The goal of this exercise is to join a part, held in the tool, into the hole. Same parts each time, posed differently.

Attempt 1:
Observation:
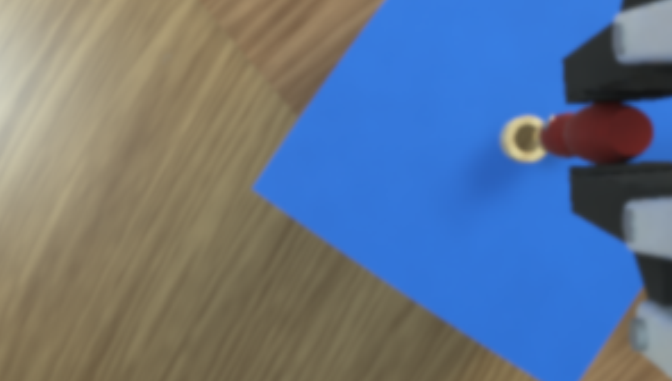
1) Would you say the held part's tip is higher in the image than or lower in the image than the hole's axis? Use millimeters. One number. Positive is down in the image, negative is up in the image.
0
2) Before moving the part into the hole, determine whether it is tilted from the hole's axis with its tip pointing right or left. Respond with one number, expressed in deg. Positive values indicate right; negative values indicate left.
2
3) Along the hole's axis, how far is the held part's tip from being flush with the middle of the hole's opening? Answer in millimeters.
Unclear from nearly end-on: probably 9 to 35 mm. A look from the side would help.

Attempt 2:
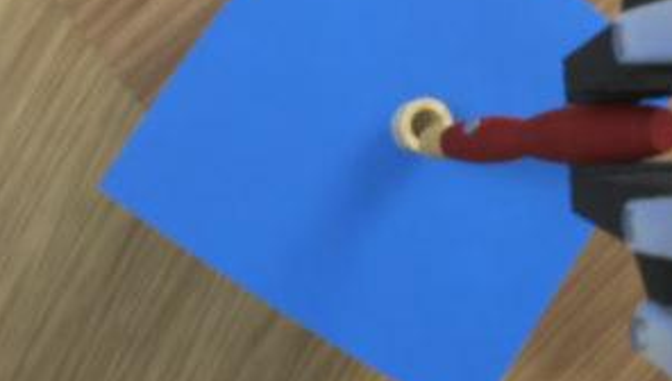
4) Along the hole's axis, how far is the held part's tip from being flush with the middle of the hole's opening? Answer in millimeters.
4 mm

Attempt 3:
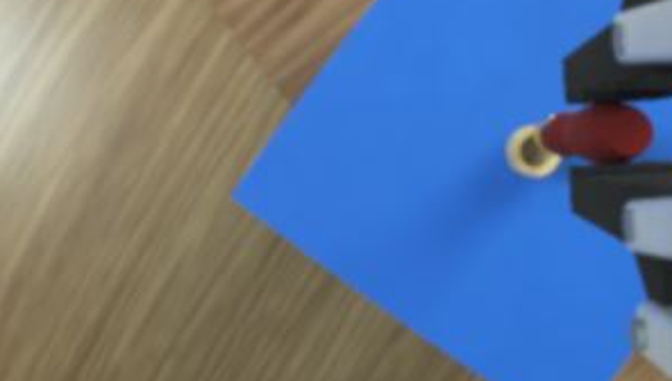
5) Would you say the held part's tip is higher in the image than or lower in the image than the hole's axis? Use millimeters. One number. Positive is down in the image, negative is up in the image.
-4
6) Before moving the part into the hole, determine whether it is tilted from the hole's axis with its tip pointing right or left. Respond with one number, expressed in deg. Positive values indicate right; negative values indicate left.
0
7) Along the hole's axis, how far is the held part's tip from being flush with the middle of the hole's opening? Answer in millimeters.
Unclear from nearly end-on: probably 0 to 9 mm. A look from the side would help.
